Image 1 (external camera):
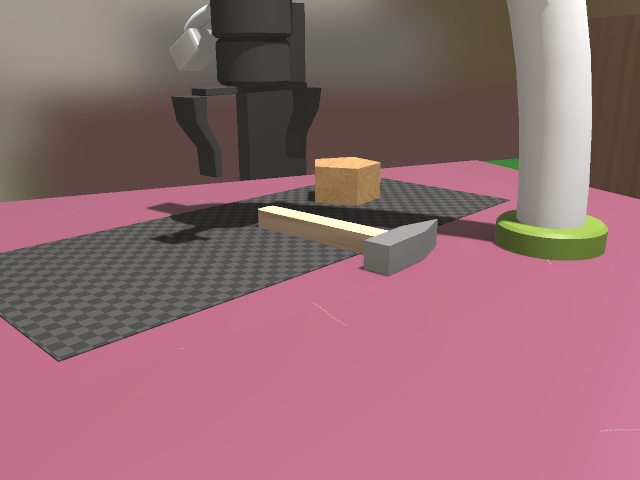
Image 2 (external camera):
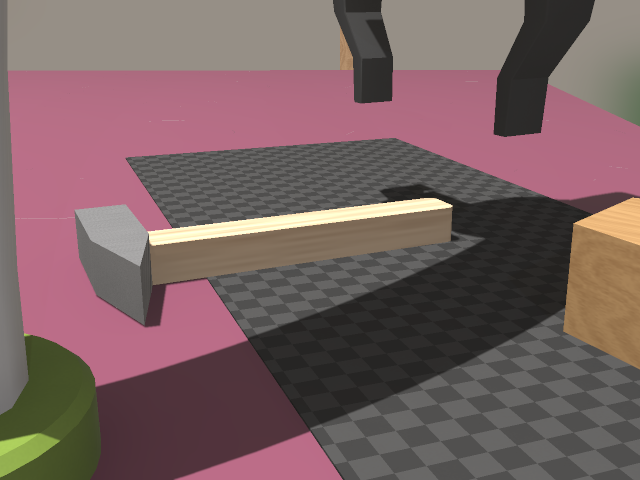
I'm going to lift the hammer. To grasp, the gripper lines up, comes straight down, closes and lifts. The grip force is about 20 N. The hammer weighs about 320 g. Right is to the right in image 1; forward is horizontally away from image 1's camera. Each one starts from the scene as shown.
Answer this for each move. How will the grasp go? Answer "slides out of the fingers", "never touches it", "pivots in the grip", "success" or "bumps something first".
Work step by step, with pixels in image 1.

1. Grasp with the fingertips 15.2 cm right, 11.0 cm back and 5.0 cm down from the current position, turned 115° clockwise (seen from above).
Open fingertips: [399, 236] and [491, 276]
Their height above the table: 0.9 cm
Way in: clear.
The fingers overlap it by 1.4 cm from their tips.
Width at the pads: 2.2 cm
Once gripped, the pads press on it about 10° from head-on.
Weight: about 320 g
Center of mass: [393, 244], 2.2 cm horizontally from the middle of where it's gripped
The pads can hold that.
Answer: success

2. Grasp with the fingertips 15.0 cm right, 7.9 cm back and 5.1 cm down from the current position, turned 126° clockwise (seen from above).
Open fingertips: [403, 226] and [466, 264]
Their height above the table: 0.7 cm
Way in: clear.
The fingers overlap it by 1.5 cm from their tips.
Width at the pads: 2.2 cm
Once gripped, the pads press on it about 15° from head-on.
Weight: about 320 g
Center of mass: [393, 244], 3.7 cm horizontally from the middle of where it's gripped
The pads can hold that.
Answer: success

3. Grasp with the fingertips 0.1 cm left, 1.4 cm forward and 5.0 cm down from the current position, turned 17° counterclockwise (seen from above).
Open fingertips: [234, 228] and [281, 201]
Their height above the table: 0.9 cm
Way in: clear.
The fingers overlap it by 0.9 cm from their tips.
They meet a corner or a slope.
That's too steep for friction to hold.
Answer: slides out of the fingers
